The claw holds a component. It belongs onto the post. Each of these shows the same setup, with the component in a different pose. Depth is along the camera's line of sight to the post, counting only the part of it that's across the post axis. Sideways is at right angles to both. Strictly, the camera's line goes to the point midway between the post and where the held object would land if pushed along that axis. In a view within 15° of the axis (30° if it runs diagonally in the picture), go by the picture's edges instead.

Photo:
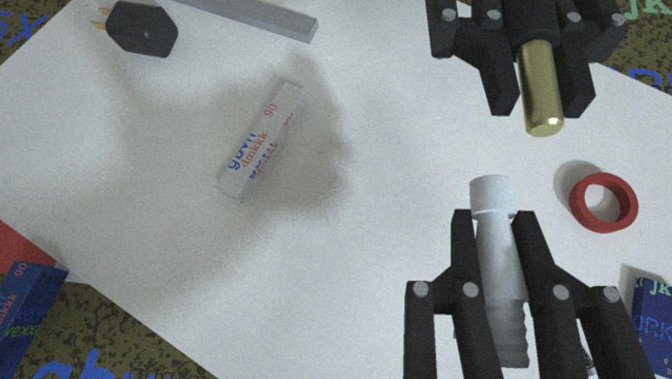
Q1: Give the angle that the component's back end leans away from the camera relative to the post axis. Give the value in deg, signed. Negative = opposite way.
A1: -2

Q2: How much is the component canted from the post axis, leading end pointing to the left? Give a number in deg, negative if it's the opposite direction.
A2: -1

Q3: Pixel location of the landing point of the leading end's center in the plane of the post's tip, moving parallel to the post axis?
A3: (489, 171)

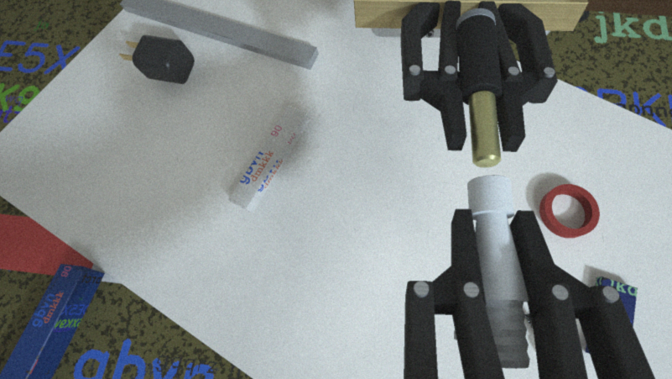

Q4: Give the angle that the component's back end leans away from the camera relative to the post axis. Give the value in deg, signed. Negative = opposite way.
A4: 0

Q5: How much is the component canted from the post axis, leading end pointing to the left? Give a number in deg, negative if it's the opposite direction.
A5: 0

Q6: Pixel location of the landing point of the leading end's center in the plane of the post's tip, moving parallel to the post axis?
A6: (486, 163)

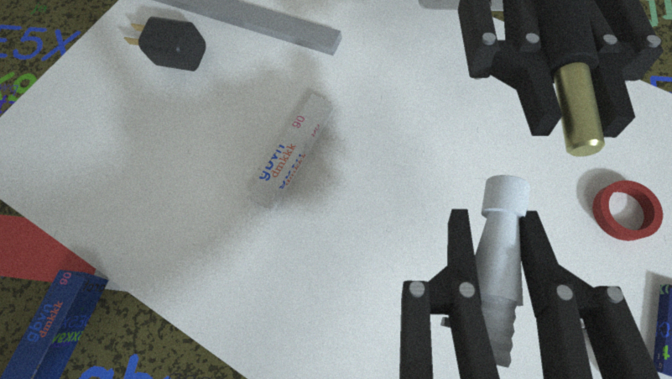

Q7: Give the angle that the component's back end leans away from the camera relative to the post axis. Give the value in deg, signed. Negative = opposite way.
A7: -6

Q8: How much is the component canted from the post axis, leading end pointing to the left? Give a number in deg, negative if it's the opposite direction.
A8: -11

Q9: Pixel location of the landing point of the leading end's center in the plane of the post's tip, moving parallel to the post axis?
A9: (507, 179)

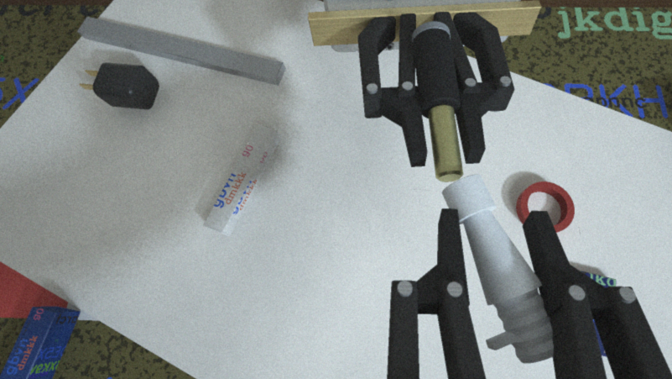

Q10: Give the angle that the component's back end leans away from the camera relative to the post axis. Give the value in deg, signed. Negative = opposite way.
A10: 4

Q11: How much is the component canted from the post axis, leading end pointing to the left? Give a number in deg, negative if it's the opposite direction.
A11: 17

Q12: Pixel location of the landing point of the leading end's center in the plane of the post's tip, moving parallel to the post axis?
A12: (459, 176)

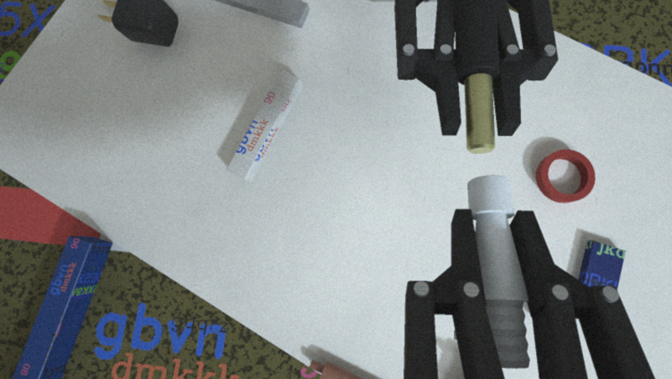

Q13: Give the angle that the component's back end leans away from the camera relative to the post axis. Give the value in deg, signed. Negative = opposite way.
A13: -9

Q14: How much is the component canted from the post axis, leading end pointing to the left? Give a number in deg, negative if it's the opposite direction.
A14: 2

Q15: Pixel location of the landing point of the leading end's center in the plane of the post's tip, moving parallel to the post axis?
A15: (487, 151)

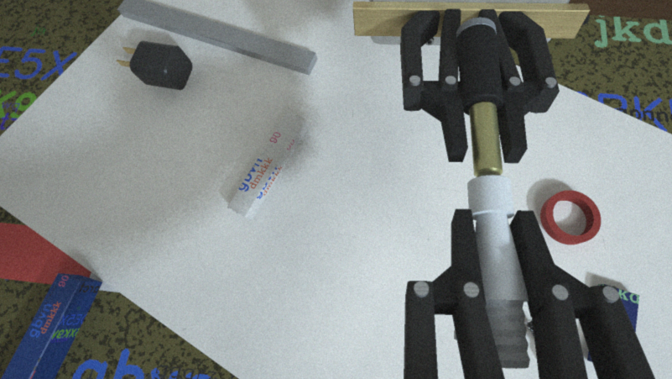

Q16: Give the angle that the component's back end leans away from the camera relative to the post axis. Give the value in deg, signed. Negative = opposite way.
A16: 0

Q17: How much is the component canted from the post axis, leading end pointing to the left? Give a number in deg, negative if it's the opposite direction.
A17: 0

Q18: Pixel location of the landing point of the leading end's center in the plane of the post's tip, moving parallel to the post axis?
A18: (487, 175)

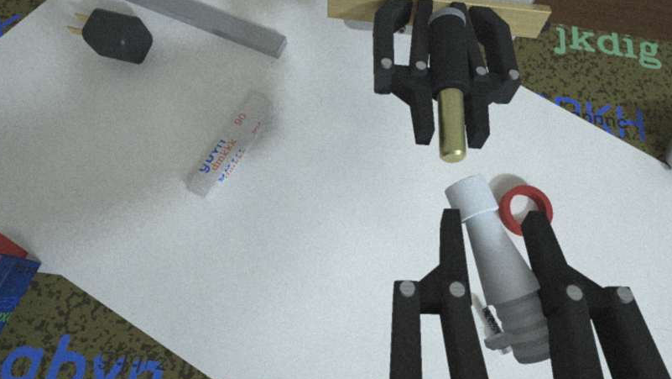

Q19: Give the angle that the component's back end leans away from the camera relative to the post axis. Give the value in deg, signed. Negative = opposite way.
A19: 7

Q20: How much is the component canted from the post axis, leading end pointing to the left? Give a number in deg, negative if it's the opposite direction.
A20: 20

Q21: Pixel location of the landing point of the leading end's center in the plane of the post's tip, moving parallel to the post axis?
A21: (462, 155)

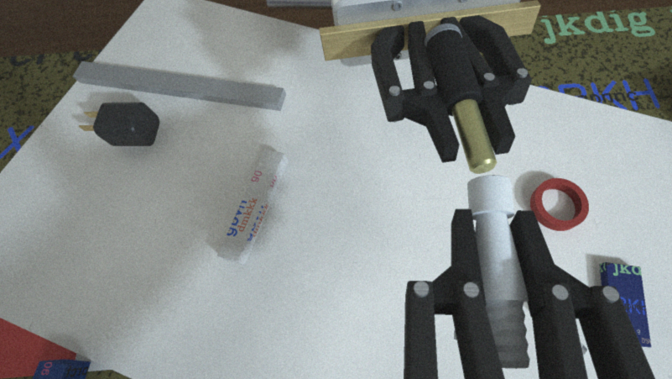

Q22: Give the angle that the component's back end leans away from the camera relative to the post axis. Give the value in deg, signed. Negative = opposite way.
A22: 0

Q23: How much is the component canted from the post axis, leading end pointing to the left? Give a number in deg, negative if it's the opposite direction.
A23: -12

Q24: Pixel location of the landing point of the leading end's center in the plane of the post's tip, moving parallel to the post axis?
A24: (483, 168)
